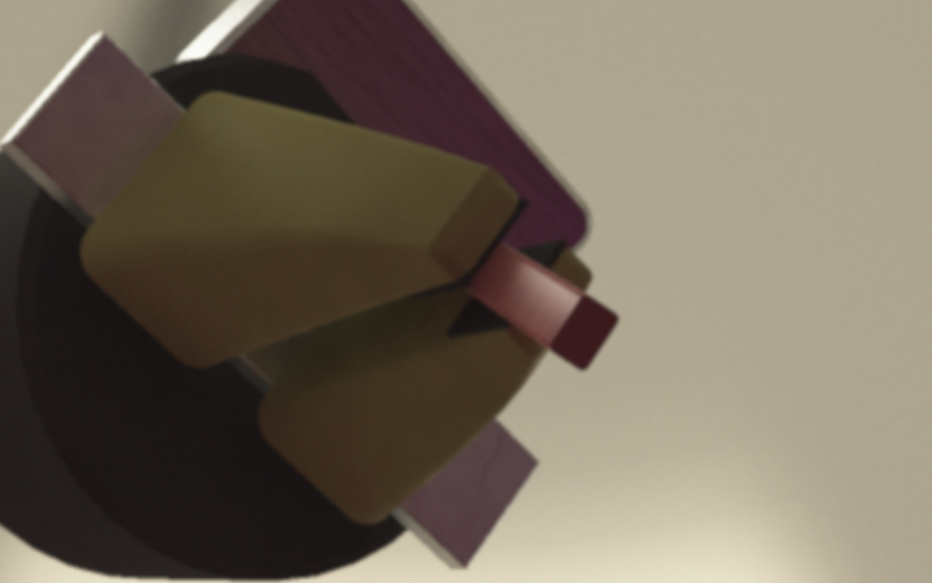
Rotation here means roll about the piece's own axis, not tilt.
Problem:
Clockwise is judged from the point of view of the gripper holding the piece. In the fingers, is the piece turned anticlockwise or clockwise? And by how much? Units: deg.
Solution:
clockwise, 11.6 degrees
